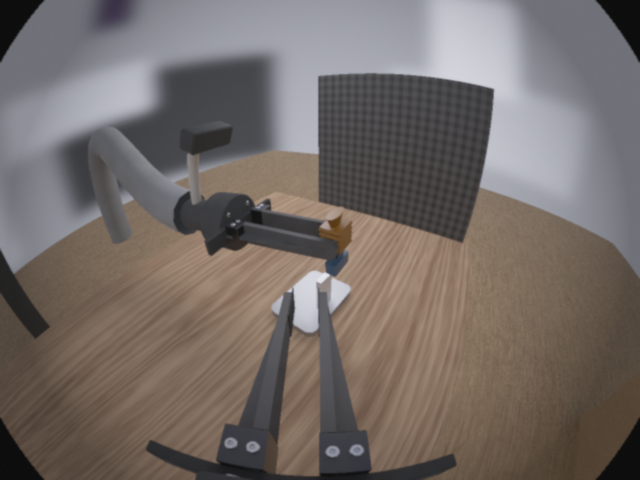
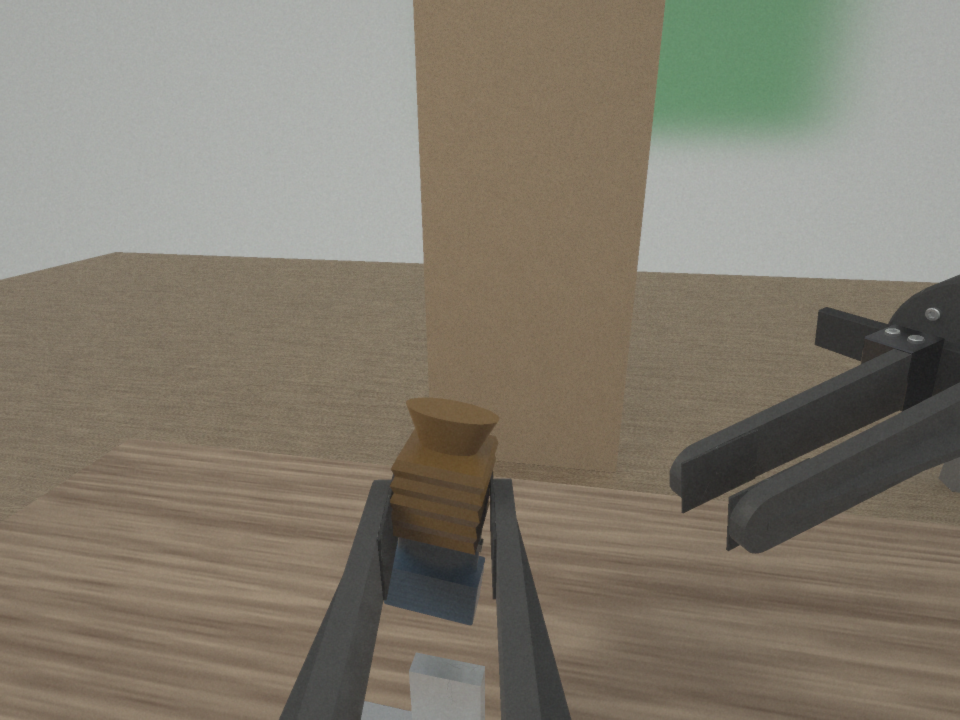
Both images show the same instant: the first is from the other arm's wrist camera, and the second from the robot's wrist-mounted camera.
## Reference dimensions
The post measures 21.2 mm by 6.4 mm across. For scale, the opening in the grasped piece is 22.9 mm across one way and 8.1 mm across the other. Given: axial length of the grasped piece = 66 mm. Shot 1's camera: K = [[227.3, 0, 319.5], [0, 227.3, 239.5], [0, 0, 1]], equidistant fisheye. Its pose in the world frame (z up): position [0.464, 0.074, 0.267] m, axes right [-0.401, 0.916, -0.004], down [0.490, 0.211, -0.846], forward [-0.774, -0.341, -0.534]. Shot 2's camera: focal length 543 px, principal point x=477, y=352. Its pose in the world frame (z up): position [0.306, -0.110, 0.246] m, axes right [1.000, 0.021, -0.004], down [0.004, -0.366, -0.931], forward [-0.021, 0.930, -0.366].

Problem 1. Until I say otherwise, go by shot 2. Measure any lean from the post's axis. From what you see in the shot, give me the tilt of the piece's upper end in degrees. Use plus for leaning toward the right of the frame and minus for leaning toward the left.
6°
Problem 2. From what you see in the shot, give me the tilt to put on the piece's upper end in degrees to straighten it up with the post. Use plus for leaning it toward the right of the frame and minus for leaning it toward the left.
-6°
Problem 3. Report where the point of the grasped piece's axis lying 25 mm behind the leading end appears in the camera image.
x=439, y=534
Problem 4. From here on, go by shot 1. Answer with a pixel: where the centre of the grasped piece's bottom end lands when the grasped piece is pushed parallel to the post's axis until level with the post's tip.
x=336, y=276
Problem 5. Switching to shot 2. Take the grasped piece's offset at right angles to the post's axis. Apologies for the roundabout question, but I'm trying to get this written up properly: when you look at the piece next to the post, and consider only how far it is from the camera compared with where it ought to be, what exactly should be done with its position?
Move it closer to the camera
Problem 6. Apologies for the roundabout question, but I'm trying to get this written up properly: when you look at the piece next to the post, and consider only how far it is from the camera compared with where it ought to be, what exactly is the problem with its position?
It's too far from the camera
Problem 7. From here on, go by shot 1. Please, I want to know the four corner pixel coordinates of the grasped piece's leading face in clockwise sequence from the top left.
x=338, y=257, x=348, y=261, x=335, y=277, x=325, y=273
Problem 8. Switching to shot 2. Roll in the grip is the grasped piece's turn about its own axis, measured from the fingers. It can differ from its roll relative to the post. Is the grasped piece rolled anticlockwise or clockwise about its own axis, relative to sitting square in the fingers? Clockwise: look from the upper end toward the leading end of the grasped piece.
Clockwise
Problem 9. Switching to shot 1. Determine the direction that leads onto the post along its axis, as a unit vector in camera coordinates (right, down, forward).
[0.00, 0.85, 0.53]
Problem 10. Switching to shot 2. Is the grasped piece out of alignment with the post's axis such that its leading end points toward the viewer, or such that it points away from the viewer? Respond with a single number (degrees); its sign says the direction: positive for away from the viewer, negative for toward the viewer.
2
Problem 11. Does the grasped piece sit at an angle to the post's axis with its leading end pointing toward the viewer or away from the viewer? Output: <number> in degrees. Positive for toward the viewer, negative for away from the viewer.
-2
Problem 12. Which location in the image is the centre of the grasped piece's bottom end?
x=432, y=599
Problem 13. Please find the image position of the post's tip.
x=447, y=668
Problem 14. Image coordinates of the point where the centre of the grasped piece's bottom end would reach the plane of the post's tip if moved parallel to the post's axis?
x=434, y=632
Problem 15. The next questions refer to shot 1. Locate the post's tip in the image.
x=324, y=276
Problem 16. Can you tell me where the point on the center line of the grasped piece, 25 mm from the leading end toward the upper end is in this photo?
x=336, y=248
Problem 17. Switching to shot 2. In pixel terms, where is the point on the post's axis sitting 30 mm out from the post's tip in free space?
x=444, y=589
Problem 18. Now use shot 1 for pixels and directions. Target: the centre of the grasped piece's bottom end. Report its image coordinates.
x=337, y=267
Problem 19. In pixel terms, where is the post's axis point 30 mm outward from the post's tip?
x=324, y=254
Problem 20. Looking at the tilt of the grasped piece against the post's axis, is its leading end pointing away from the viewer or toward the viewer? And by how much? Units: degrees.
6 degrees away
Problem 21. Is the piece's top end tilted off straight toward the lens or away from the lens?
Toward the lens, 6 degrees.
